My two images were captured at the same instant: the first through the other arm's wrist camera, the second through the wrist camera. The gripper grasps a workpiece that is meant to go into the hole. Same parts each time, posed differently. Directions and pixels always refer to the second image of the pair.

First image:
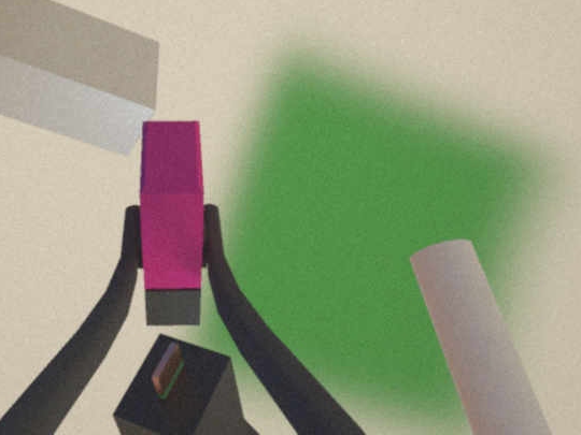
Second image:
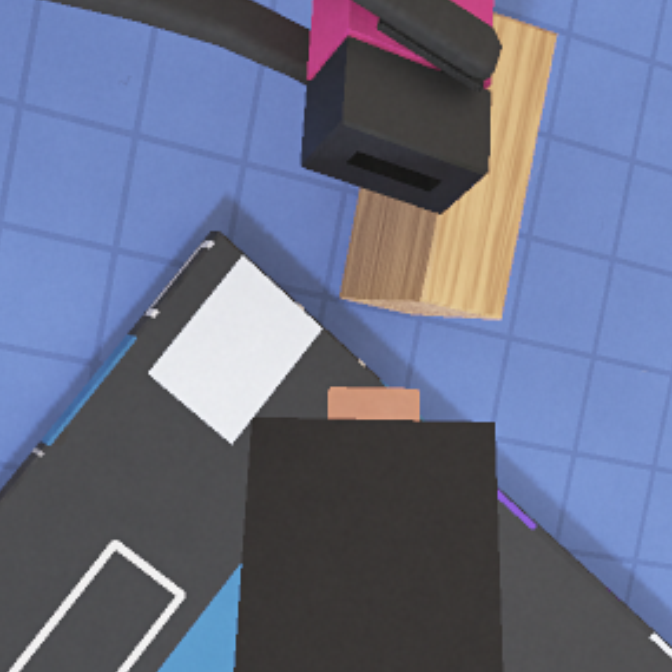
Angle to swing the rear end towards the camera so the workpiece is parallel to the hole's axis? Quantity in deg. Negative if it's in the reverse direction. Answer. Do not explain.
-10
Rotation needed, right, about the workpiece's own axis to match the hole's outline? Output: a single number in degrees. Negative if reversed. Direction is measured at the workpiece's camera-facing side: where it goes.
28
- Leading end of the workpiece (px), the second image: [374, 392]
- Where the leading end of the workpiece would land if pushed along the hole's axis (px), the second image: [385, 180]

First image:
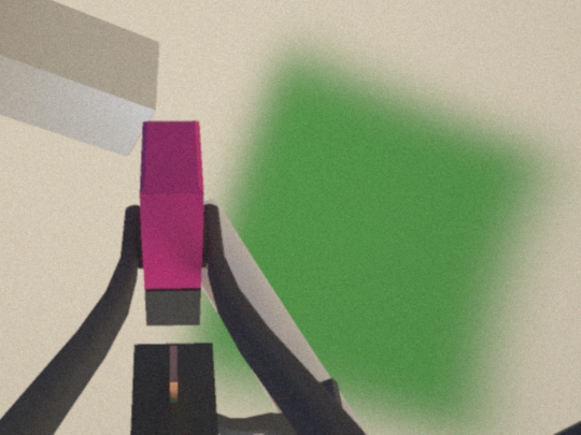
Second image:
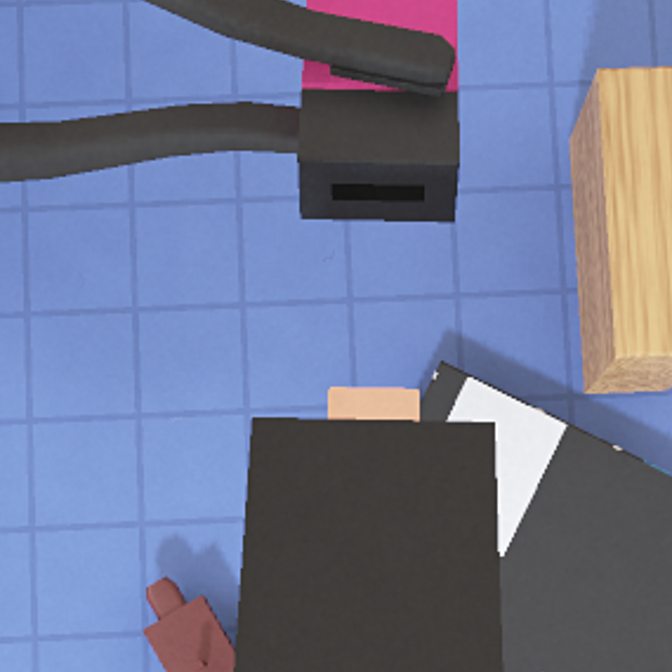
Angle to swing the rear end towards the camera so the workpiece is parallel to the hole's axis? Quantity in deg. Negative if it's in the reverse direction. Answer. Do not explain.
0
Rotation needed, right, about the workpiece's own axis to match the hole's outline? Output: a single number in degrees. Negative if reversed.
0
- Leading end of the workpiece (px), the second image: [374, 392]
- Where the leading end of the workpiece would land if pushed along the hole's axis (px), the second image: [378, 192]

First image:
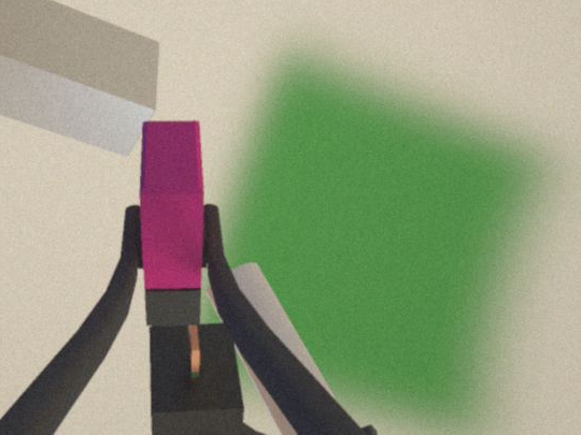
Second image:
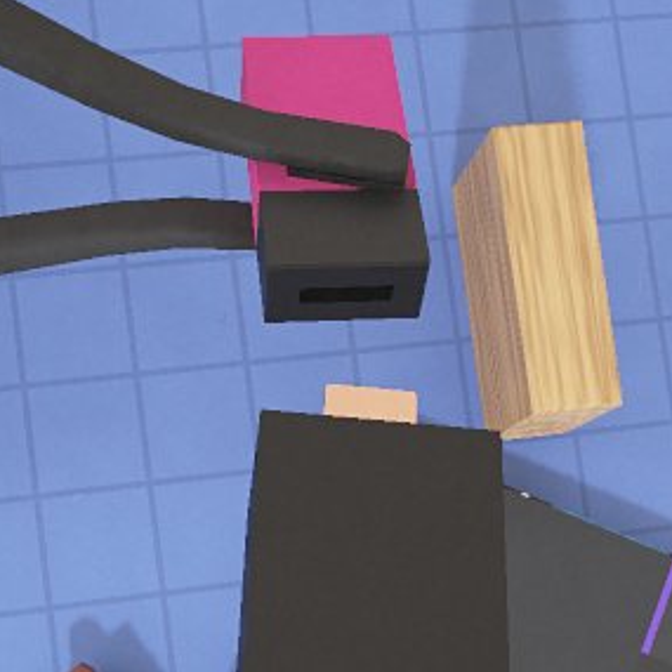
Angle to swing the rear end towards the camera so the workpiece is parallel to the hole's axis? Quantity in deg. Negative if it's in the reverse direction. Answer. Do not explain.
-1
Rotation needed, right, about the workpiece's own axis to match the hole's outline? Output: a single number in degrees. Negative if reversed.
-2
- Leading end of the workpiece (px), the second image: [370, 392]
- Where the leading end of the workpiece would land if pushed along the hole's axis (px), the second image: [352, 268]
